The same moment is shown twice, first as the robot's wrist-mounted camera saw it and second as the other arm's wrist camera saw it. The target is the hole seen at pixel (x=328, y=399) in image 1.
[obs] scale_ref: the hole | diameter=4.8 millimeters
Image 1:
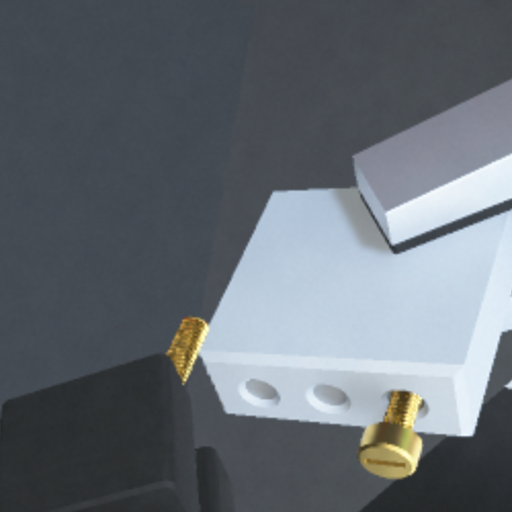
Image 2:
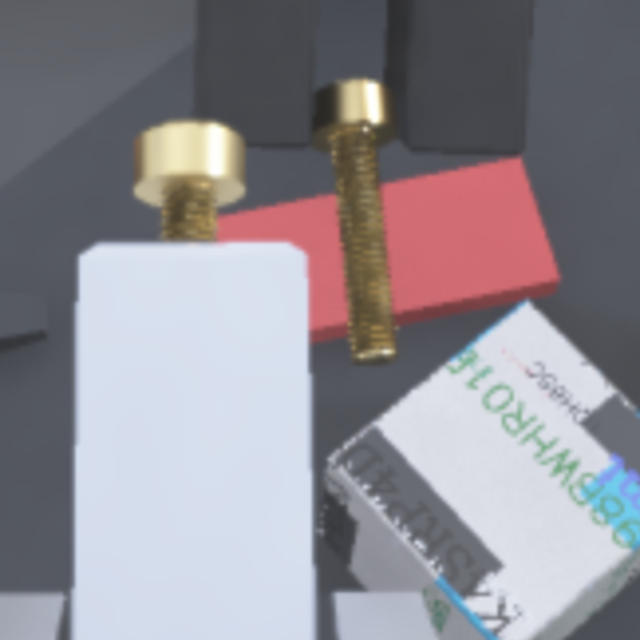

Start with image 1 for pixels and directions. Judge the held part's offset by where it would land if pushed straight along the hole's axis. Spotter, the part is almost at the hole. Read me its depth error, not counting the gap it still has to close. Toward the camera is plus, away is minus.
+5 mm
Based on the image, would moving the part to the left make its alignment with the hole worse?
Yes
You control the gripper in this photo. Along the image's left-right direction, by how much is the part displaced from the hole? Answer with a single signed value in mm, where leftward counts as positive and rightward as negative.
+21 mm
